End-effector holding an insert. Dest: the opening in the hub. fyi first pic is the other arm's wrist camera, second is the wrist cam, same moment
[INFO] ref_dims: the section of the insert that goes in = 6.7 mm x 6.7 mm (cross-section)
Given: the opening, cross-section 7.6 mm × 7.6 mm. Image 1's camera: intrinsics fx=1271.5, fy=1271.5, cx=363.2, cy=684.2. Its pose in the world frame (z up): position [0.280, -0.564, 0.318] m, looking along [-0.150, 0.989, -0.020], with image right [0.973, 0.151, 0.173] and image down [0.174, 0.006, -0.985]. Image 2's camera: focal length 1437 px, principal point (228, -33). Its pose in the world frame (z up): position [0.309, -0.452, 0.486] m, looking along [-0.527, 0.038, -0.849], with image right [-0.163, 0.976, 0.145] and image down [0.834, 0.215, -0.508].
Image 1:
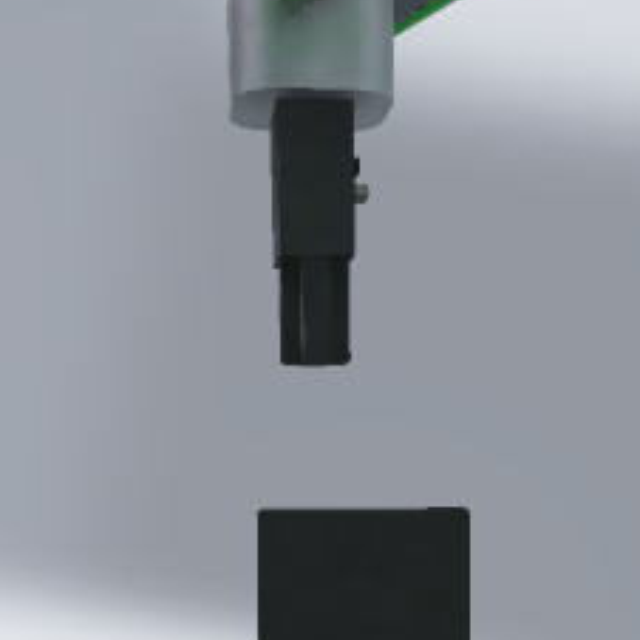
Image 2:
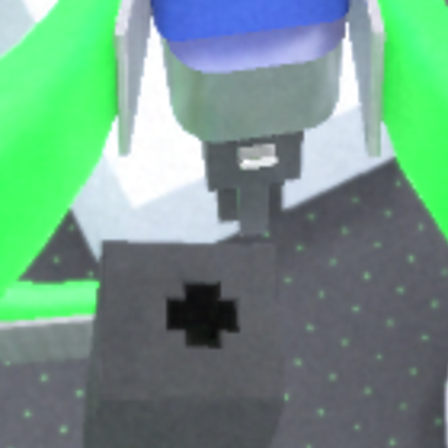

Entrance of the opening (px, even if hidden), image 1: (357, 517)
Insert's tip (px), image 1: (315, 363)
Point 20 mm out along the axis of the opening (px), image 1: (355, 311)
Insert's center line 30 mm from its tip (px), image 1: (308, 42)
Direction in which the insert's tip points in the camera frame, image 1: [0.01, 0.98, 0.17]
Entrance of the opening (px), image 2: (202, 313)
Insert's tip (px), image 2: (248, 208)
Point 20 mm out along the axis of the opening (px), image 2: (223, 218)
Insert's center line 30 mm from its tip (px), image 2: (249, 25)
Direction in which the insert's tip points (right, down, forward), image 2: [0.01, 0.66, 0.75]
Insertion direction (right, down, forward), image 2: [-0.12, 0.66, 0.75]
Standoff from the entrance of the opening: 16 mm
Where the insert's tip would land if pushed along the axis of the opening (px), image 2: (230, 281)
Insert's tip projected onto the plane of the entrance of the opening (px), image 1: (316, 520)
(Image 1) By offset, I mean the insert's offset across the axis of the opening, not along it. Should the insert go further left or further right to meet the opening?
right
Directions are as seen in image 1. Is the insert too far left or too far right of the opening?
left
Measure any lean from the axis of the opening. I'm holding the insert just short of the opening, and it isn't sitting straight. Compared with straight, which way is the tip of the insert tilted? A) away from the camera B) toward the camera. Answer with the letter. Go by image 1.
A
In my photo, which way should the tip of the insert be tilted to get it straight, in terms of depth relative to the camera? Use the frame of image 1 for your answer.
Toward the camera
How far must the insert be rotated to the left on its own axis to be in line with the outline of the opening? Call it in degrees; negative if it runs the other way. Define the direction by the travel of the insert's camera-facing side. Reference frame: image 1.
7
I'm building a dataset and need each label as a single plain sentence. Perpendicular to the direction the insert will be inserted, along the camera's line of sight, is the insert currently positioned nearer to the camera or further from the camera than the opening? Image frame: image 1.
It is positioned further from the camera.
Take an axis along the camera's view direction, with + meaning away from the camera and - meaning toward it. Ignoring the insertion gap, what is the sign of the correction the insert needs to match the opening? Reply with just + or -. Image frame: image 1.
-
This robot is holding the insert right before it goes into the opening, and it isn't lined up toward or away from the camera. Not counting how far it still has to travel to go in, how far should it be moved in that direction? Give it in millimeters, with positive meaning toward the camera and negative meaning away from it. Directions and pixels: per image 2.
+5 mm
